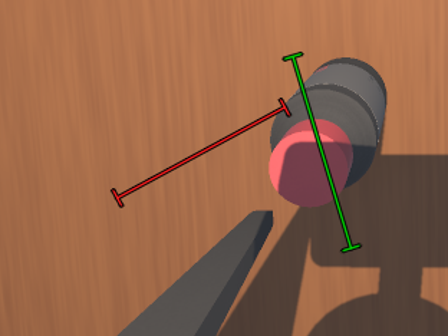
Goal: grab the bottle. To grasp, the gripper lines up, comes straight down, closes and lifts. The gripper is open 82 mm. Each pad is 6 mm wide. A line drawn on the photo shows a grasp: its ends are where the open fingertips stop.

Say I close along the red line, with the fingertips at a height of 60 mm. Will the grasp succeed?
No
